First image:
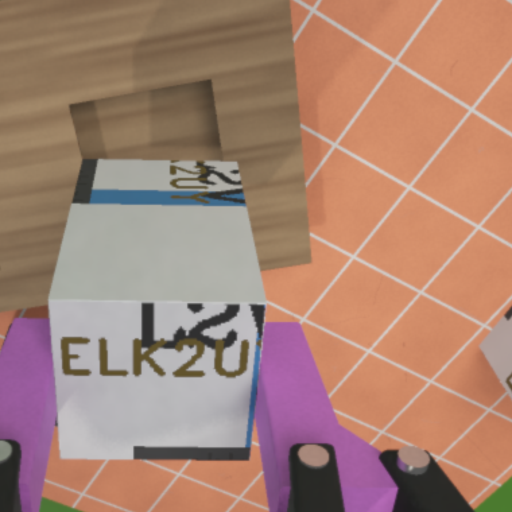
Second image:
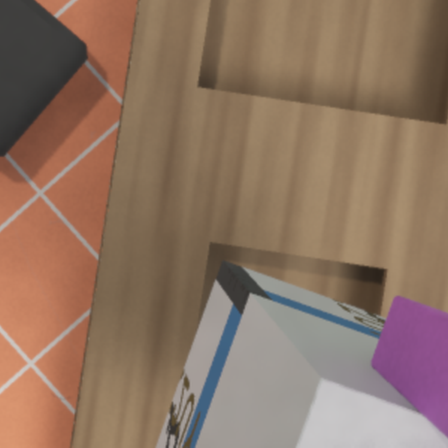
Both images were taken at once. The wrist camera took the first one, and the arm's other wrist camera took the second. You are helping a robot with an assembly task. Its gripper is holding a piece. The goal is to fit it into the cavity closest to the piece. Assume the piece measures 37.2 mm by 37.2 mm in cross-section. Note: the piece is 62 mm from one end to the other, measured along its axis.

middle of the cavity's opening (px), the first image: x=152, y=158
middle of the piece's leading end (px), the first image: x=158, y=228
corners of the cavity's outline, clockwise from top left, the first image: x=68, y=104, x=211, y=79, x=230, y=208, x=100, y=230
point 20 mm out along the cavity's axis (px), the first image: x=152, y=189
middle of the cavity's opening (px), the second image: x=285, y=343
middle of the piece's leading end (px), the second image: x=283, y=389
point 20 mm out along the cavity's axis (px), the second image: x=309, y=376
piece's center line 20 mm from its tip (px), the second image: x=314, y=434
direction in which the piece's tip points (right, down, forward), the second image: [0.00, 0.00, 1.00]
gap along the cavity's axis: 28.9 mm
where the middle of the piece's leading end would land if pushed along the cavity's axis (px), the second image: x=252, y=340
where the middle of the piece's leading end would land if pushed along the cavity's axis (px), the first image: x=158, y=181
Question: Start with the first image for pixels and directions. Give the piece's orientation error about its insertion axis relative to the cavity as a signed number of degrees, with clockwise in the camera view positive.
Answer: 11°
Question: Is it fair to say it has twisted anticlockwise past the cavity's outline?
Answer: No
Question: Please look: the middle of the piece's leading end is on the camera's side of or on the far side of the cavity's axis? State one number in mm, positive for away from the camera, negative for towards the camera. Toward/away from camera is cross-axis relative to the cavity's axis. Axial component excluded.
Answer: 6.9
